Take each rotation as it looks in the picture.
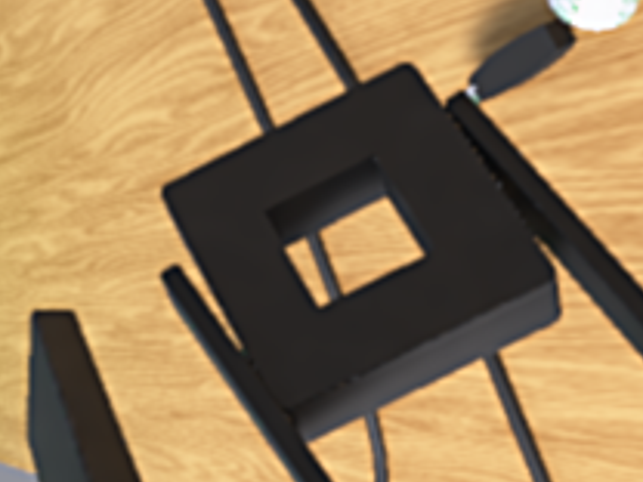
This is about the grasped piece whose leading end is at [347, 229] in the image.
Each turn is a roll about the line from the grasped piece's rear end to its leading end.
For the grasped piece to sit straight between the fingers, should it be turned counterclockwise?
Yes
